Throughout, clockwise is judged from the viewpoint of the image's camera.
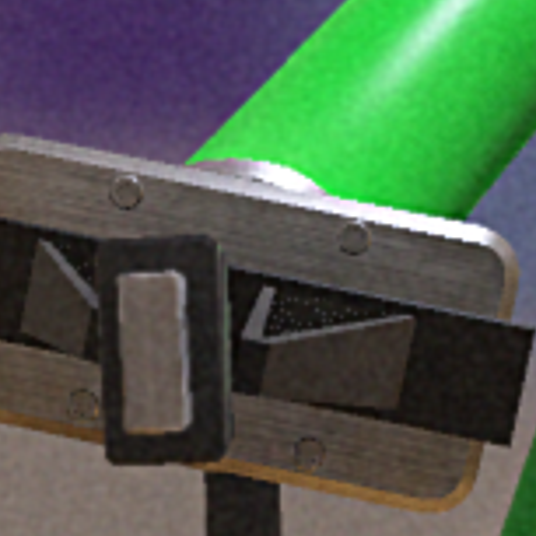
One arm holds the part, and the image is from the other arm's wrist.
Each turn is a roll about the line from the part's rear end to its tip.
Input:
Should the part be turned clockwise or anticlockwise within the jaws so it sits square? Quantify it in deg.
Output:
14 degrees clockwise
